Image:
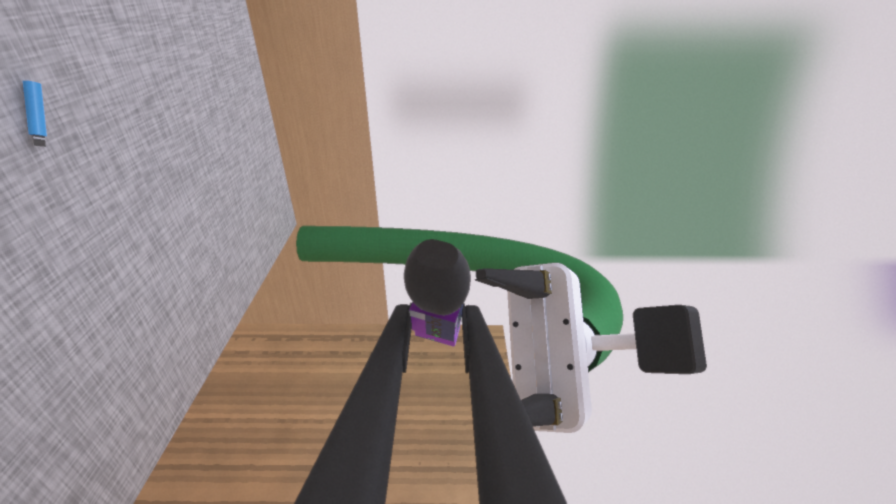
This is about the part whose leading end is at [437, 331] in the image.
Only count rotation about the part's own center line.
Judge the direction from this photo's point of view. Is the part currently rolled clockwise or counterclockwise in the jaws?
clockwise
